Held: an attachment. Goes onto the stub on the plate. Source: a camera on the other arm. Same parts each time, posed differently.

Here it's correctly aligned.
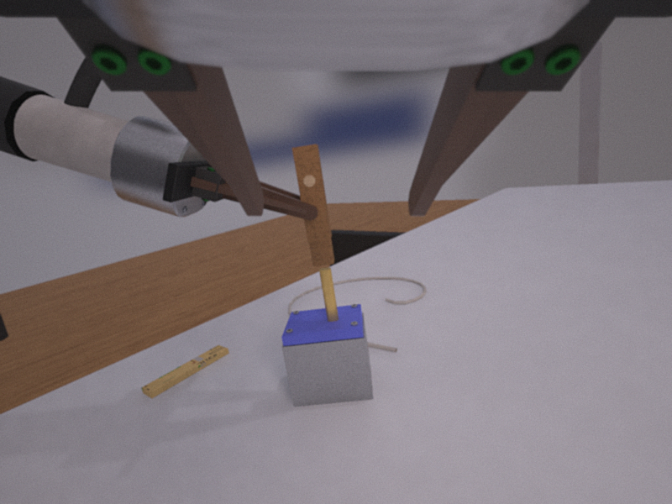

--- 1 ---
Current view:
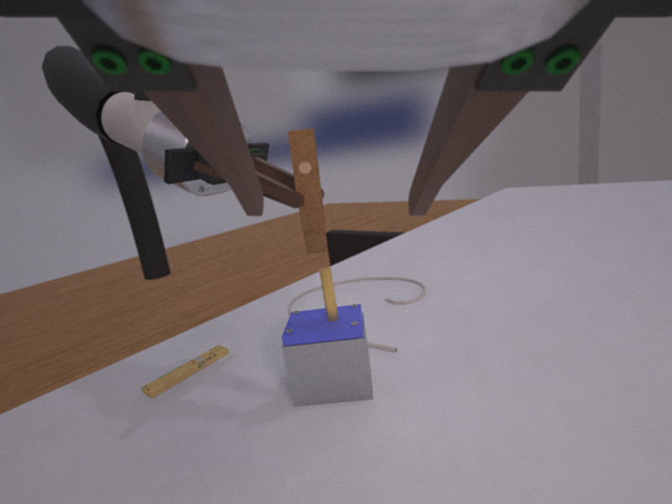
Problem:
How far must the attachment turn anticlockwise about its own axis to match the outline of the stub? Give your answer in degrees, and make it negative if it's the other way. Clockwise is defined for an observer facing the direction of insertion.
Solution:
-2.6
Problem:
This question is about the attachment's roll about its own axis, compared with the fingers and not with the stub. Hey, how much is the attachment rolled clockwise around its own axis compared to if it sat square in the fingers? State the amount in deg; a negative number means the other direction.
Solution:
-29.7
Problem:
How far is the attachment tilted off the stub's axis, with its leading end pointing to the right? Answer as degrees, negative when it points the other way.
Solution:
-1.5
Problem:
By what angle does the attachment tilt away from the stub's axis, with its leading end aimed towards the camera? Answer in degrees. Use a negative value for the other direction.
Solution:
-6.7
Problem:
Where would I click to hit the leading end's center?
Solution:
x=317, y=250

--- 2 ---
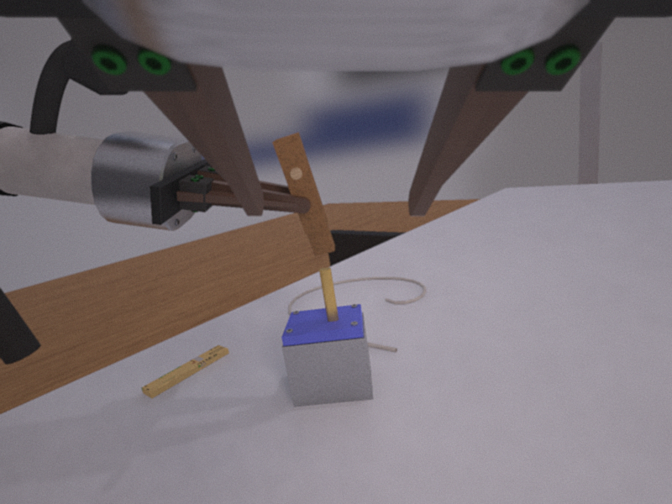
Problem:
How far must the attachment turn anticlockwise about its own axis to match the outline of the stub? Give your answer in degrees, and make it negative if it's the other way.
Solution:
0.0
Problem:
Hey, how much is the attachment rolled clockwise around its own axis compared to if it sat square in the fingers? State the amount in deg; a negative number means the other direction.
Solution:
0.0
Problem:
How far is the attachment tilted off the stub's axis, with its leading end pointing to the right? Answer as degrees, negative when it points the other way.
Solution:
+9.4
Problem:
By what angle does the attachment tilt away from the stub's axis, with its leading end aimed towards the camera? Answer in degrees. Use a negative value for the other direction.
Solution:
-7.7
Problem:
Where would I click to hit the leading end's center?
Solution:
x=325, y=250

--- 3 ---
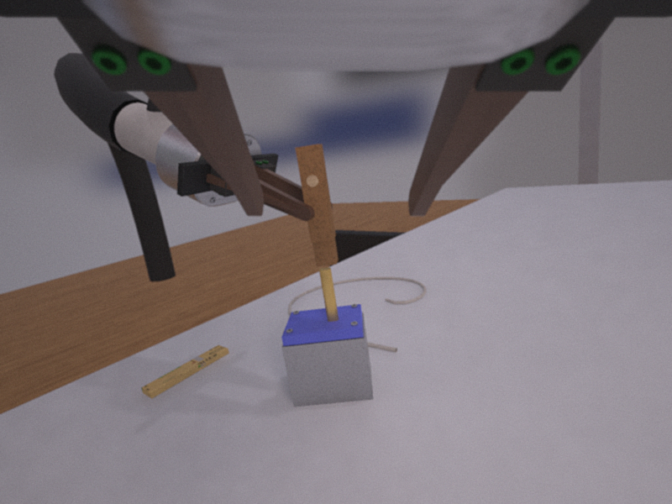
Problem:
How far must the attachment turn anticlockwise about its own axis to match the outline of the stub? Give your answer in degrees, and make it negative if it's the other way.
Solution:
+3.4
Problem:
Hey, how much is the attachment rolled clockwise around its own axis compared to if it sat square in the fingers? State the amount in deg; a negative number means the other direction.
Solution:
-23.8
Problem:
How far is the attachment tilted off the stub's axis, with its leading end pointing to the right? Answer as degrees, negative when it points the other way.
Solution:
0.0
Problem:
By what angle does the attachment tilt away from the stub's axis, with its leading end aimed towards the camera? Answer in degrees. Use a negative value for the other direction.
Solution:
-0.3
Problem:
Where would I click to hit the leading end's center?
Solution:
x=327, y=263

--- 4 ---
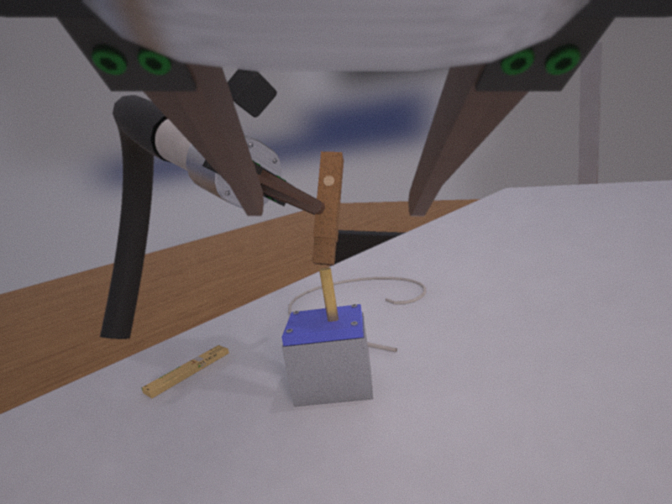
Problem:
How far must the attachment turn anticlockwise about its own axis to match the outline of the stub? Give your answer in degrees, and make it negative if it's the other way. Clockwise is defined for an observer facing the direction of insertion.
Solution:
+2.7
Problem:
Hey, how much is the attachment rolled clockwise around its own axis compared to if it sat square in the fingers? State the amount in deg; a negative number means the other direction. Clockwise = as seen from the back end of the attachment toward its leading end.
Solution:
-20.3
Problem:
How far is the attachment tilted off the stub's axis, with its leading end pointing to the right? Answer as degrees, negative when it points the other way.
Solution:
-14.0
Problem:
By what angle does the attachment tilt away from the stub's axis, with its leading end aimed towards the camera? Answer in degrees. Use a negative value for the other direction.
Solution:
+23.0
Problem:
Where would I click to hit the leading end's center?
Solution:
x=323, y=264

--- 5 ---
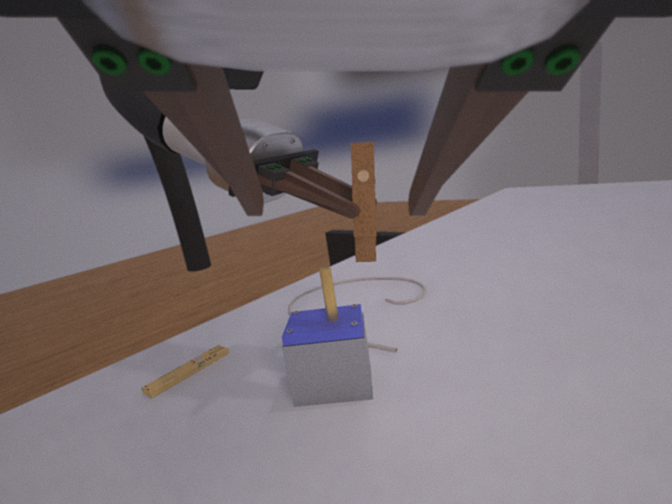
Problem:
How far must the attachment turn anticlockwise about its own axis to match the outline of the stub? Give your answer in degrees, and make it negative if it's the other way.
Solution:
+1.0
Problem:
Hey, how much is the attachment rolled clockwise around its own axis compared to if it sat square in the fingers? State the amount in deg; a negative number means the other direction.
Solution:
-29.6
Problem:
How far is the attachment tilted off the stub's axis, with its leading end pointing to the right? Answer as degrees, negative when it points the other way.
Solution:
-6.1
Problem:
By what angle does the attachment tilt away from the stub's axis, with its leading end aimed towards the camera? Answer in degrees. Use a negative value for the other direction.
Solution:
+8.9
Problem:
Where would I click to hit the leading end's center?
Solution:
x=365, y=261

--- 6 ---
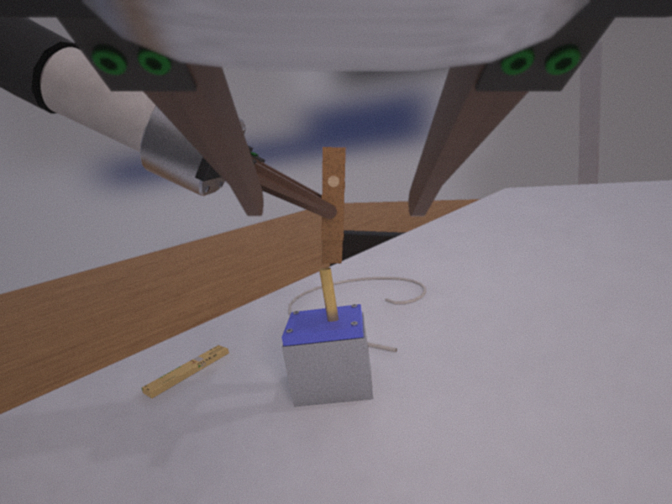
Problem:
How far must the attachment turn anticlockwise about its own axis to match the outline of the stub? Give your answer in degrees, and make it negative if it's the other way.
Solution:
-3.3
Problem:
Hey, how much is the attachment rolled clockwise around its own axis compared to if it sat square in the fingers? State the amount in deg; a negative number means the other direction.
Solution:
0.0
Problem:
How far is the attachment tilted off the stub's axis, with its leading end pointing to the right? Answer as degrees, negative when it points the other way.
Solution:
-9.5
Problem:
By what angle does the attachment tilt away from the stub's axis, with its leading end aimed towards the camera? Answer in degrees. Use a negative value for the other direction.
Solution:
-1.2
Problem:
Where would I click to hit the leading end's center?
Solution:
x=331, y=261

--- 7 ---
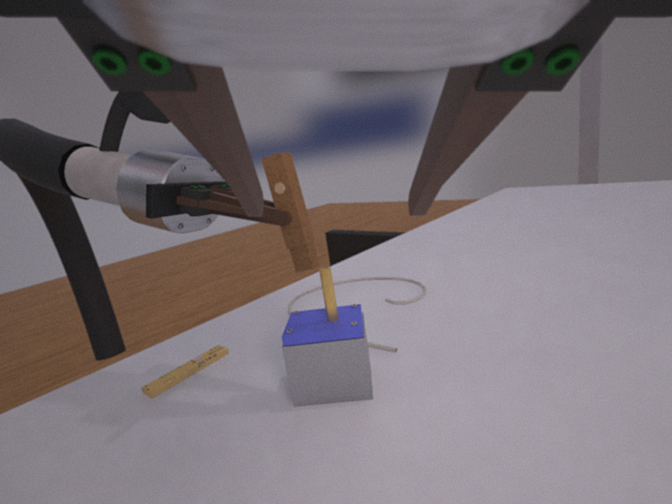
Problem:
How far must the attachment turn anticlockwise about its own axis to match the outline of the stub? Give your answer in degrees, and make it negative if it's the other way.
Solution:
+15.8
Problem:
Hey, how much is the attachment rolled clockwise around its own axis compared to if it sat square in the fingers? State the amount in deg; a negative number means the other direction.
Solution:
0.0
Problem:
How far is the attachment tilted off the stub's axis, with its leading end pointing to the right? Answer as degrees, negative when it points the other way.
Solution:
+5.9
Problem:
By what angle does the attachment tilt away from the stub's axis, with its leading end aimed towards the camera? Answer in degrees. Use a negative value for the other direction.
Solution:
+8.2
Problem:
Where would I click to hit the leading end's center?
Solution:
x=307, y=268
